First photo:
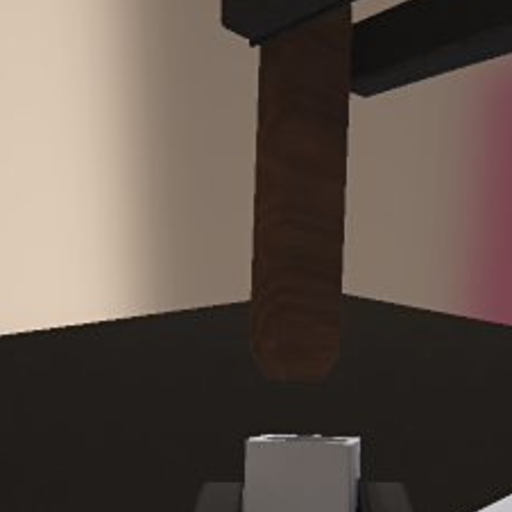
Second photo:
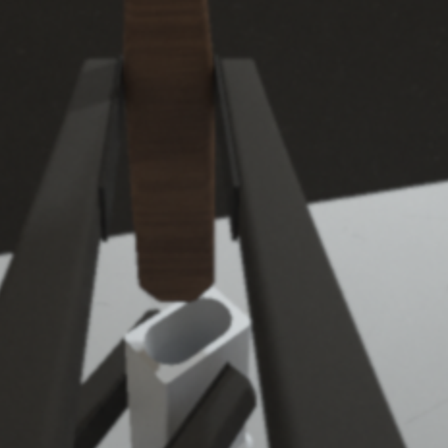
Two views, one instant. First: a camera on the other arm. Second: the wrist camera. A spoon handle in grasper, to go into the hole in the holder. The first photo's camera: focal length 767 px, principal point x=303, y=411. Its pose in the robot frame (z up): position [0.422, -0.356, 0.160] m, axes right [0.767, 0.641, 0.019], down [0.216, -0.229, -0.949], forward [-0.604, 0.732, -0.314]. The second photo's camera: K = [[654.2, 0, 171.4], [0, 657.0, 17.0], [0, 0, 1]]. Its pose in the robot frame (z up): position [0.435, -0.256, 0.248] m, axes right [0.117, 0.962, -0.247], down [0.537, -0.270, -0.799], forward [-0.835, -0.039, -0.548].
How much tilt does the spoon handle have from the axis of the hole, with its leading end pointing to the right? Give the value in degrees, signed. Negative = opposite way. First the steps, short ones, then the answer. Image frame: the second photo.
Leading end at x=177, y=294
50 mm back along its center line: x=168, y=77
If it were straight, that would be at x=173, y=76
The difference has a component of 5.2 px to the left
At about 5.72 px/mm, that's 5.2 / 5.72 = 0.9 mm
Its tail end leans asin(0.9 / 50) = 1° that way, so its leading end points to the right
=> 1
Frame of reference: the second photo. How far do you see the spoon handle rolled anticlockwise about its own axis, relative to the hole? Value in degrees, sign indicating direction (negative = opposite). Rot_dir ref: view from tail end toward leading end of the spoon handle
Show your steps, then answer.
Across its leading end, its midline runs from x=154, y=295 to x=199, y=294
Matched to the hole, that would run from x=158, y=306 to x=194, y=283
So it's rolled about 38° clockwise
=> -38
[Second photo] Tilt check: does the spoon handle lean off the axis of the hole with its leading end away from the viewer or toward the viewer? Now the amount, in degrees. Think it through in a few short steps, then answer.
If it were straight, the spoon handle would be seen about 45° from end-on
It's seen about 44° from end-on
Its tail end leans 45 - 44 = 1° toward the viewer, so its leading end points away from the viewer
=> 1° away
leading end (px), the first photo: x=294, y=380
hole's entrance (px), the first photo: x=308, y=438
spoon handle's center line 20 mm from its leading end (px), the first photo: x=299, y=239
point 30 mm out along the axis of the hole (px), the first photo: x=316, y=231
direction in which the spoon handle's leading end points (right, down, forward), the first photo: [-0.04, 1.00, 0.03]
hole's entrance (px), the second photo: x=188, y=329
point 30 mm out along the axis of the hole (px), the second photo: x=188, y=211
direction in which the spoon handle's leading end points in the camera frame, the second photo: [0.03, 0.92, 0.39]
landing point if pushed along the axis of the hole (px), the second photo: x=177, y=325
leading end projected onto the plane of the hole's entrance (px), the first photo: x=292, y=438
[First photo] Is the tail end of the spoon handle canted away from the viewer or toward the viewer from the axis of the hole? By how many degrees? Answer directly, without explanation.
1° toward
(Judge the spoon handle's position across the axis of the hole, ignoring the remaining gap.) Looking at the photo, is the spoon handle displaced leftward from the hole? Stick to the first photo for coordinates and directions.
Yes
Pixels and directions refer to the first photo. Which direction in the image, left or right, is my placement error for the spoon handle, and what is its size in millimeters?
Left, 2.3 mm
